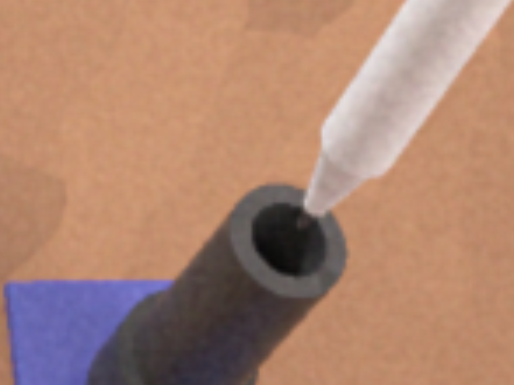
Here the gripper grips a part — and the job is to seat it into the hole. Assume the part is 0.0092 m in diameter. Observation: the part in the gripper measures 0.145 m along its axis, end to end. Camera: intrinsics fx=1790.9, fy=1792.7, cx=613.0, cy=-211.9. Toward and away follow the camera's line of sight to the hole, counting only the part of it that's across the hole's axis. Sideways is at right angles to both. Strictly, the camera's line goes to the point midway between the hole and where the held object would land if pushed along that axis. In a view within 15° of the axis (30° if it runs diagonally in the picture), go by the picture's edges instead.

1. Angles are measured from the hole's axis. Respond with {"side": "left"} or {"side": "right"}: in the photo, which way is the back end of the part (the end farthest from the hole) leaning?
{"side": "left"}
